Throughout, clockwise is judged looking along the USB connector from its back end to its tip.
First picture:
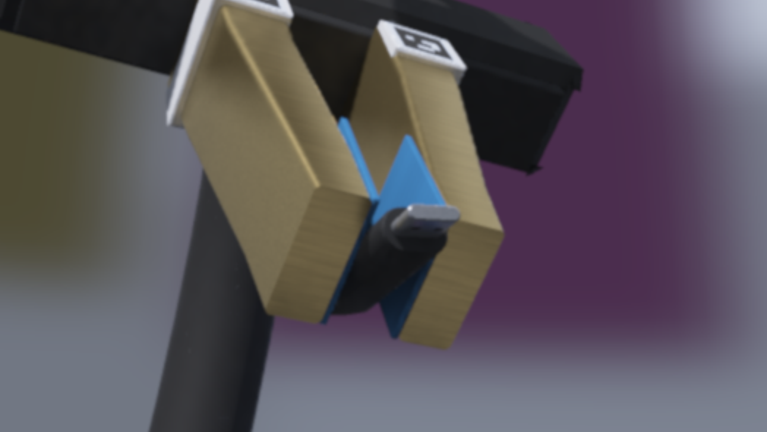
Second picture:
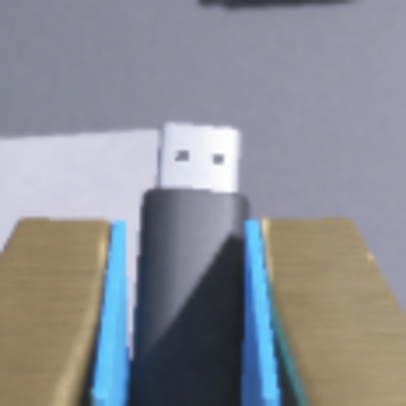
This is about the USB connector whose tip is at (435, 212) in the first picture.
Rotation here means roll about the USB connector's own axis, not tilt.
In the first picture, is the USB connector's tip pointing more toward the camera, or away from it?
toward
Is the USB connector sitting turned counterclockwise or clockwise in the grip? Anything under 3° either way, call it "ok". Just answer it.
clockwise
